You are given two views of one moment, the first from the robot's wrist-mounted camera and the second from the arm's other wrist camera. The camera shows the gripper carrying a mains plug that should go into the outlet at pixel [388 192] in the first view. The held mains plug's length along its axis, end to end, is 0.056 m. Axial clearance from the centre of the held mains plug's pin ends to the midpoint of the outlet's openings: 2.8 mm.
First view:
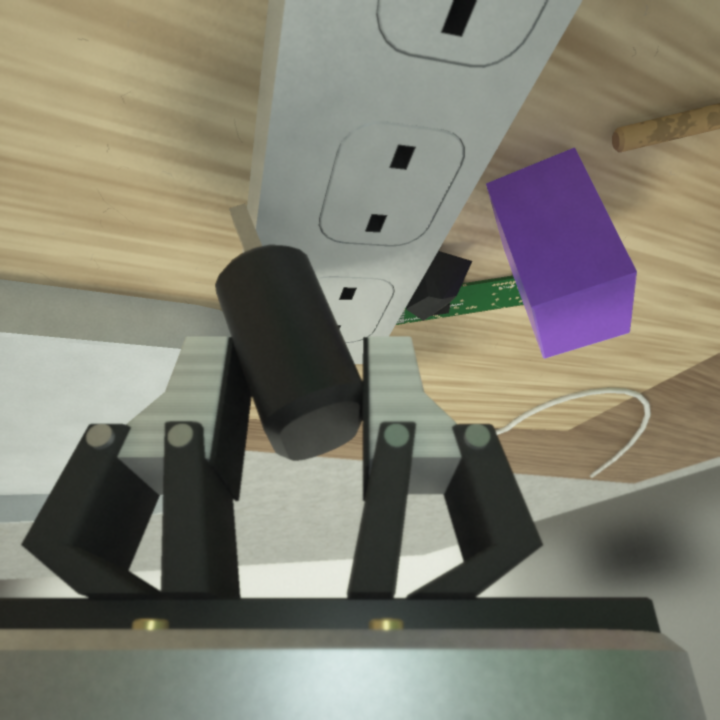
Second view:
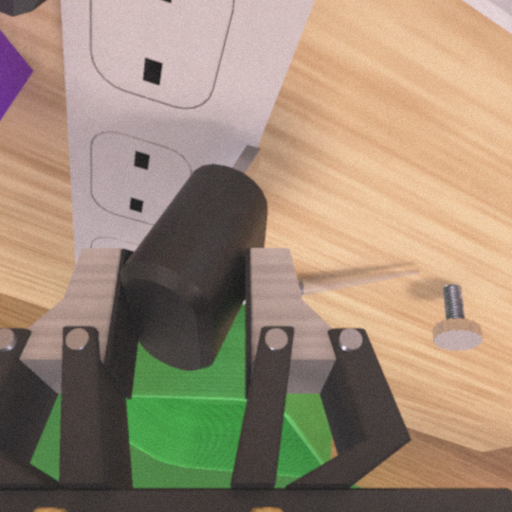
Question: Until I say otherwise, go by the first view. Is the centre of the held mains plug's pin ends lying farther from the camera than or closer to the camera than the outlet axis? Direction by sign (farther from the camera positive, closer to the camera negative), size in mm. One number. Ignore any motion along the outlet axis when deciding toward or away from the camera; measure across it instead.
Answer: 7.3
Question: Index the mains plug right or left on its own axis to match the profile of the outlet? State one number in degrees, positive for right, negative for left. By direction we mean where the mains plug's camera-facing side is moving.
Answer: 15
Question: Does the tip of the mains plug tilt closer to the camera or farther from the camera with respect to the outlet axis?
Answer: closer
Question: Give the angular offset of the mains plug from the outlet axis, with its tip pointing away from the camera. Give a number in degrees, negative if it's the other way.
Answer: -5
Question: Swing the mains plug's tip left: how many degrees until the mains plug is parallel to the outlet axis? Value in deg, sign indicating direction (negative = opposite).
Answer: -14
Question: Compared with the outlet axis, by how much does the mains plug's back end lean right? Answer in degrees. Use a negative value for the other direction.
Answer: 14
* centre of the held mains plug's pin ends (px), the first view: (246, 240)
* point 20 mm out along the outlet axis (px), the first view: (403, 254)
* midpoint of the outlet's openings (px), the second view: (138, 184)
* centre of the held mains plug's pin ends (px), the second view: (252, 184)
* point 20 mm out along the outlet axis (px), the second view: (121, 231)
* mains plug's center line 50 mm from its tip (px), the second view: (175, 311)
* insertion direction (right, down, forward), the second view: [0.15, -0.82, 0.56]
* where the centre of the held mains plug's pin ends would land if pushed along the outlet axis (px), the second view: (253, 177)
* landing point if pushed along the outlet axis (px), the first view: (246, 232)
